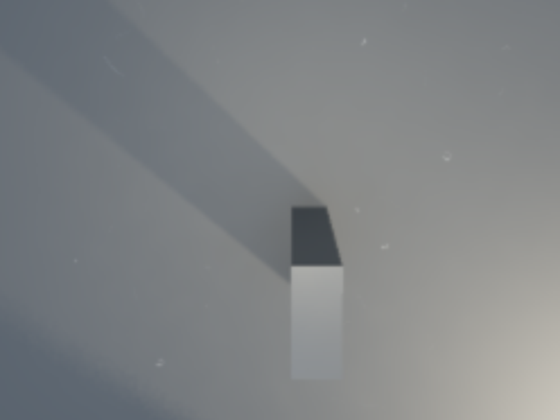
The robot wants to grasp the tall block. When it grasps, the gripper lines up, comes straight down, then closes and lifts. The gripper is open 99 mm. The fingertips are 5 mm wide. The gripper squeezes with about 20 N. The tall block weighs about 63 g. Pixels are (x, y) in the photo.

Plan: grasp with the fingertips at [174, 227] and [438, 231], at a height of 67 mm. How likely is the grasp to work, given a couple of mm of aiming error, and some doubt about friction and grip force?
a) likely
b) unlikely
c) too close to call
c
